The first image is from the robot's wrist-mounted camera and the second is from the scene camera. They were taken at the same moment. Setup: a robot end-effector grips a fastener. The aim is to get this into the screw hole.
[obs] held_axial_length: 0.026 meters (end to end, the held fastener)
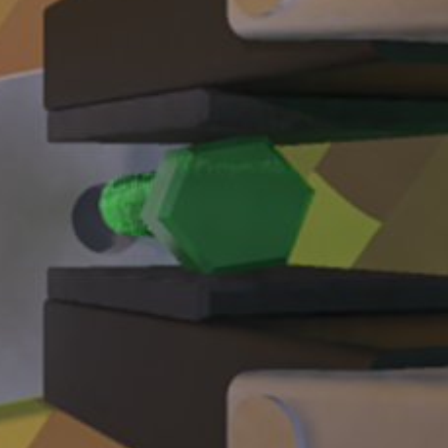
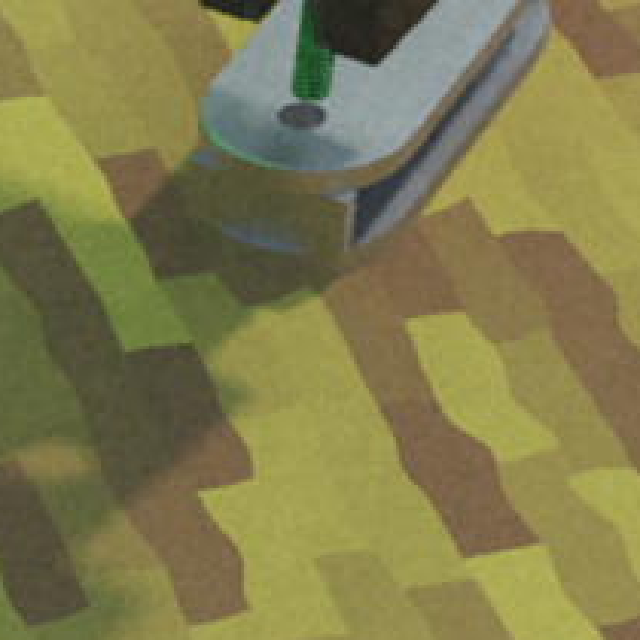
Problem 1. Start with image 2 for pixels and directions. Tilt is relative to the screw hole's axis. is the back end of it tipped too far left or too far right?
right
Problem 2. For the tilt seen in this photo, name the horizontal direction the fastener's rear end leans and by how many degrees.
Right, 2.6°
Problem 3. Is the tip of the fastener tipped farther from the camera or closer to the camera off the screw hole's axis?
Closer
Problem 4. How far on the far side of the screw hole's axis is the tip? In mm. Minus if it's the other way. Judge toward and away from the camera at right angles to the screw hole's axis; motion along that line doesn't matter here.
-1
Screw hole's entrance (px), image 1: (107, 218)
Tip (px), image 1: (131, 204)
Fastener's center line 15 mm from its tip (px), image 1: (183, 204)
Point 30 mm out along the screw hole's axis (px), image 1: (280, 207)
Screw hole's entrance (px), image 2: (302, 115)
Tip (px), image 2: (309, 93)
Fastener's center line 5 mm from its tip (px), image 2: (314, 63)
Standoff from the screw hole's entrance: 5 mm
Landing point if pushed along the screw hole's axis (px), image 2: (307, 119)
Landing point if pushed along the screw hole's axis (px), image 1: (111, 206)
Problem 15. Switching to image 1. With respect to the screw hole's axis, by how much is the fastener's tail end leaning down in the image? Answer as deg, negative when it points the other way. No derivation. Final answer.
1.6
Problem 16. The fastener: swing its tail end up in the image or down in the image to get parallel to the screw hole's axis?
Up
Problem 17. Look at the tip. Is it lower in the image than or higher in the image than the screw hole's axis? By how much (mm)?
1 mm higher
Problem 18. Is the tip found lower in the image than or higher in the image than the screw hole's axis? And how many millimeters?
1 mm higher
